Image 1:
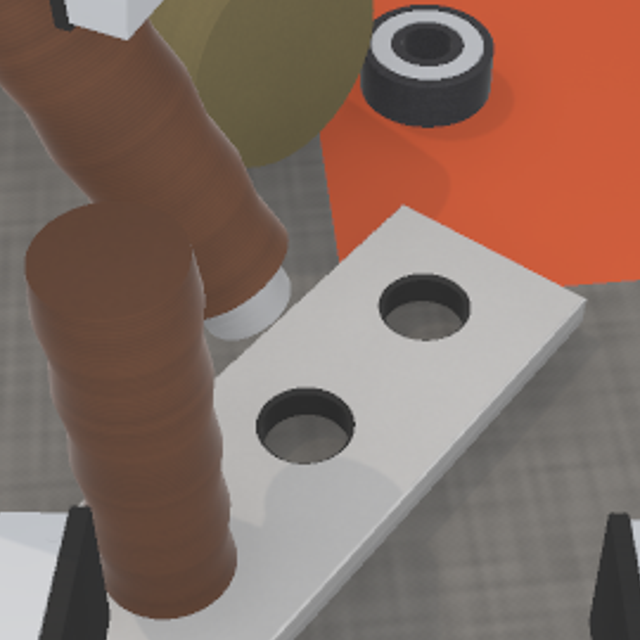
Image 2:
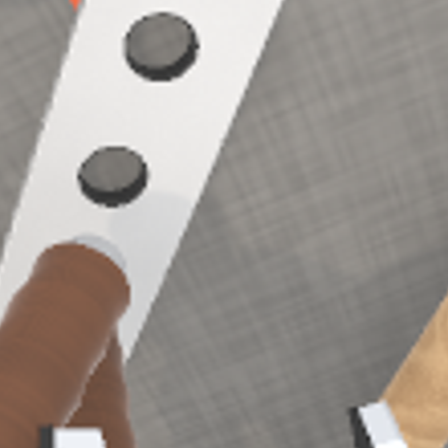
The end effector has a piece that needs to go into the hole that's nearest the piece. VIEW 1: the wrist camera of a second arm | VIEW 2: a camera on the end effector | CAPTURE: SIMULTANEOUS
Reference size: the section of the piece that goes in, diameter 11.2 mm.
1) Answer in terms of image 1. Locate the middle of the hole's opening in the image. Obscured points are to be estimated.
(305, 425)
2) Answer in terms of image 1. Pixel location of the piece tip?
(249, 306)
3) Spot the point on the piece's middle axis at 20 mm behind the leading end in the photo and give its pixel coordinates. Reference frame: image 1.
(161, 176)
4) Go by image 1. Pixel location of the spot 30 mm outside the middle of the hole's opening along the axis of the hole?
(297, 256)
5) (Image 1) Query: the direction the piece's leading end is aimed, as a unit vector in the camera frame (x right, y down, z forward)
[0.40, 0.58, 0.71]
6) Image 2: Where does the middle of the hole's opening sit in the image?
(113, 177)
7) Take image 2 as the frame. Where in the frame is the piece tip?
(95, 260)
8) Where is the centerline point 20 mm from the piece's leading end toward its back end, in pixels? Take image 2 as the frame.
(50, 339)
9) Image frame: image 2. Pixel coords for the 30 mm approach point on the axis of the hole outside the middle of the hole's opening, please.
(132, 272)
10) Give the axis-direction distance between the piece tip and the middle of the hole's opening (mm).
23
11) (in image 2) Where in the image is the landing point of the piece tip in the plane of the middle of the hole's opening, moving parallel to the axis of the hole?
(85, 190)
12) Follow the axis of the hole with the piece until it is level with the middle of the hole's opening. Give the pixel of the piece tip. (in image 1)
(260, 429)
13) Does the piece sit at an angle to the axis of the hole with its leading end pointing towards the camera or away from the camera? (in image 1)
towards
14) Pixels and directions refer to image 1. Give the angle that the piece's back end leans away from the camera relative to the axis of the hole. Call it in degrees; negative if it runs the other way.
7
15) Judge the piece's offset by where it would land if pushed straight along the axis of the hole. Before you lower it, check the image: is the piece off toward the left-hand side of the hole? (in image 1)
Yes
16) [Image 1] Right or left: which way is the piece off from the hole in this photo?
It's off to the left.
